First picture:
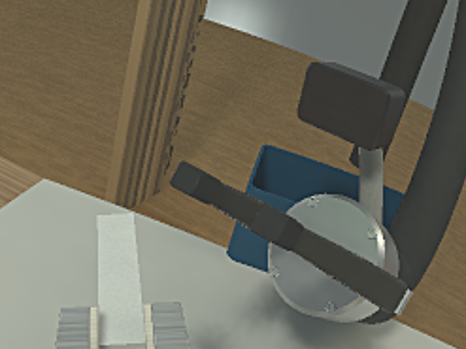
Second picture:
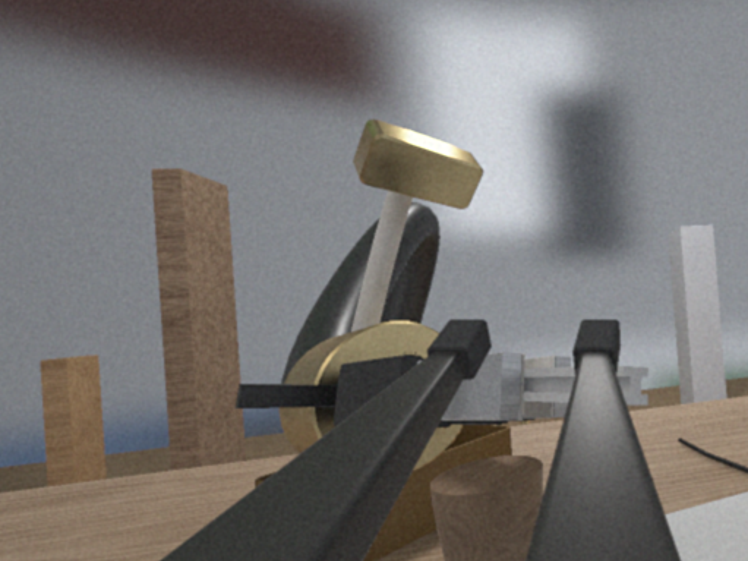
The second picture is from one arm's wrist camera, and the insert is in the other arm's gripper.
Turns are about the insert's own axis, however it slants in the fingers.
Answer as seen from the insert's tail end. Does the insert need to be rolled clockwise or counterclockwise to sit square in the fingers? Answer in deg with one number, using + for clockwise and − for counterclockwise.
0

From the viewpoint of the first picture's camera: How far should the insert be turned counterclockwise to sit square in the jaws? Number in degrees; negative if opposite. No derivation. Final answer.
0
